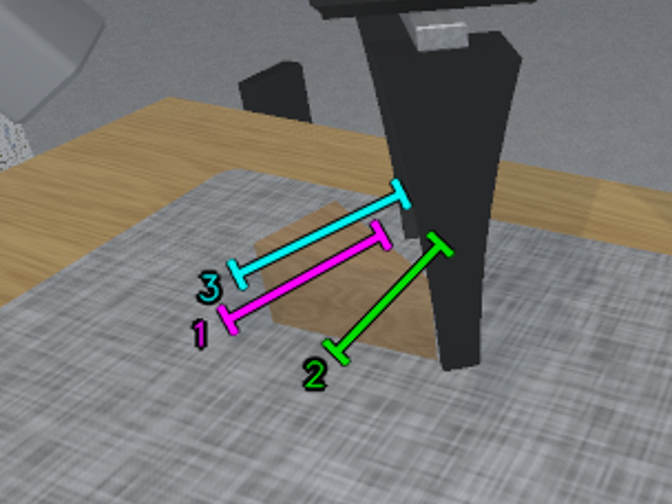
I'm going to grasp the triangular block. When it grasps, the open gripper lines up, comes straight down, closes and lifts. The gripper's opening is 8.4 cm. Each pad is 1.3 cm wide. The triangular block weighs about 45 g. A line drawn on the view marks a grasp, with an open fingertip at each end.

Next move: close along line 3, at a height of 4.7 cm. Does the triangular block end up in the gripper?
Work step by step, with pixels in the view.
Open fingertips: (237, 274) and (401, 193)
Way in: clear.
Between the pads: nothing. They close 0.5 cm short of it.
Answer: No
